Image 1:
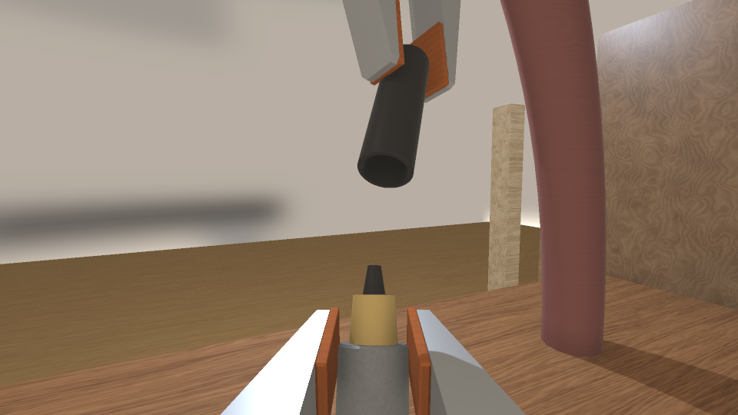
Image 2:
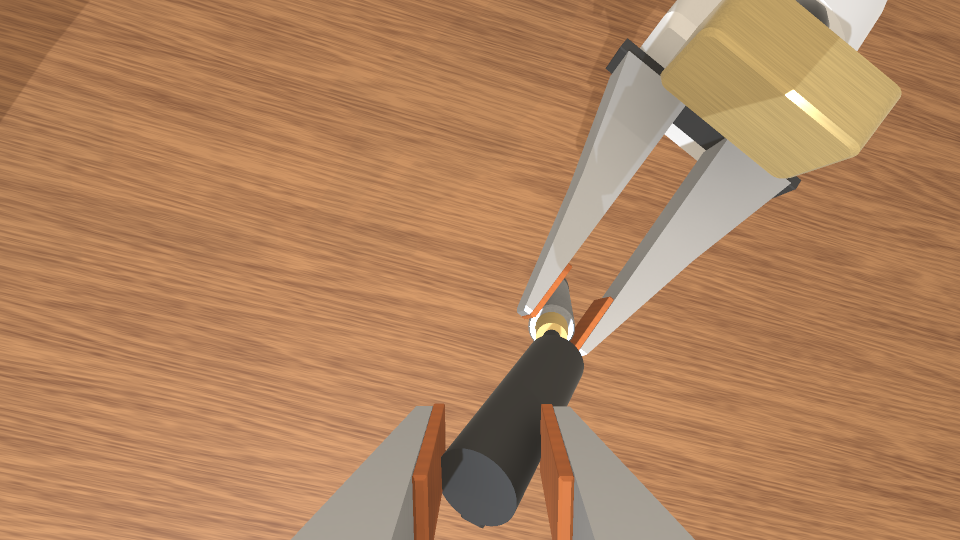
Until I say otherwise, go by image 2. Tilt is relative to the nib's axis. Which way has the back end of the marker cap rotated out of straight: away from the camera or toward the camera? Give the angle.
Away from the camera, 6°

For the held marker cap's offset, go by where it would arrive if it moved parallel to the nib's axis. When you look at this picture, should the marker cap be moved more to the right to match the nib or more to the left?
left

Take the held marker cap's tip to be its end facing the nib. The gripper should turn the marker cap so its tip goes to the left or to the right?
So the tip goes to the left.

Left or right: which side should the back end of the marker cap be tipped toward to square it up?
Right

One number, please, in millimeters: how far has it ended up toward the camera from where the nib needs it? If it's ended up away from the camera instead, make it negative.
+5.1 mm
